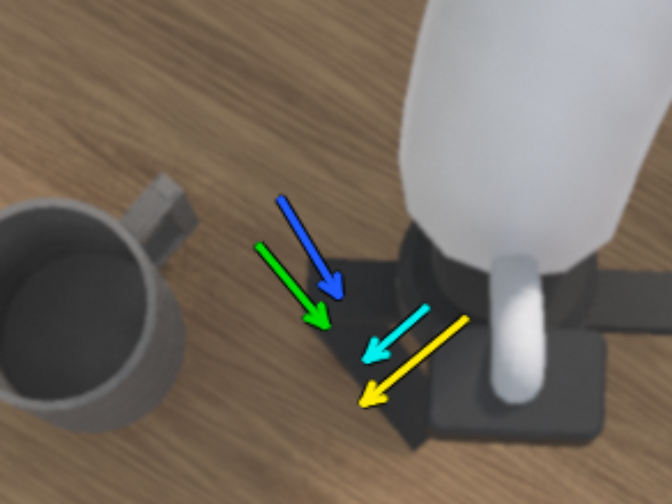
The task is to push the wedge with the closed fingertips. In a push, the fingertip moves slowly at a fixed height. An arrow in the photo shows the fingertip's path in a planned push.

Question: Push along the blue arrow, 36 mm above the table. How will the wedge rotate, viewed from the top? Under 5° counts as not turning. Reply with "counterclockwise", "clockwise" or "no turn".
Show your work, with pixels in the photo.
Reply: The push goes from [280, 199] to [338, 295].
In the photo, it goes mostly down.
The center of mass is at [365, 347]. Projected to the push's height, it's at [364, 339].
The push's line passes through the center of mass.
Pushing down, through the center of mass, slides it with almost no turn.
Answer: no turn
